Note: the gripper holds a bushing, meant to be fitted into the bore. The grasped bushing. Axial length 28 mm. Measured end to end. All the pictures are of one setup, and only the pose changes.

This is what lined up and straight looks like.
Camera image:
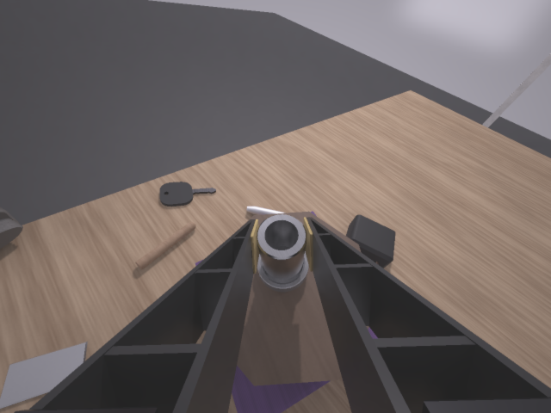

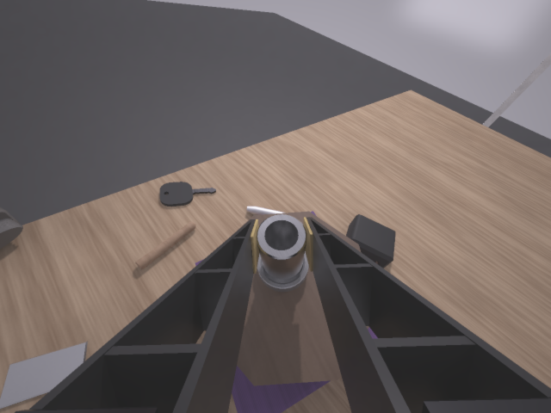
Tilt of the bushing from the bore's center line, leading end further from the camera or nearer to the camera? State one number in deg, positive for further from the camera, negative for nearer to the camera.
0.0
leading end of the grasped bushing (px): [282, 258]
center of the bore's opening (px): [282, 261]
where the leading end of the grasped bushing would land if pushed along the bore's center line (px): [282, 261]

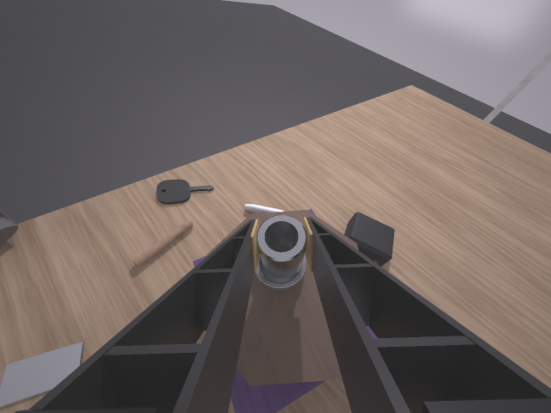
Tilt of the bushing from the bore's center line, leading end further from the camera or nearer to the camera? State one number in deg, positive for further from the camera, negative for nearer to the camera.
1.6
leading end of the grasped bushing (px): [282, 257]
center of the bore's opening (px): [279, 260]
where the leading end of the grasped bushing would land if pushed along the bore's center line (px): [282, 259]

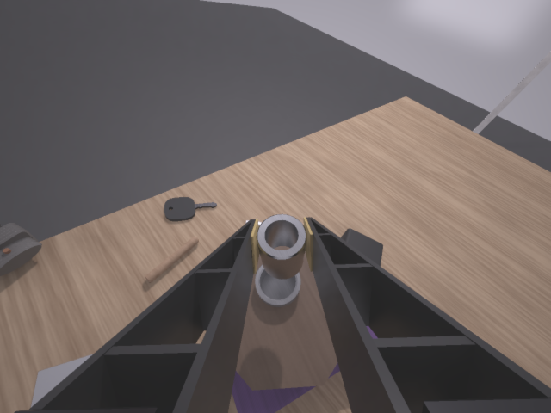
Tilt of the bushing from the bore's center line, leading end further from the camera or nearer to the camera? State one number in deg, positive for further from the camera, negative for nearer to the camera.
-0.9
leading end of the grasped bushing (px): [282, 258]
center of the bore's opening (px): [277, 280]
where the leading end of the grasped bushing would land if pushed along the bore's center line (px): [282, 273]
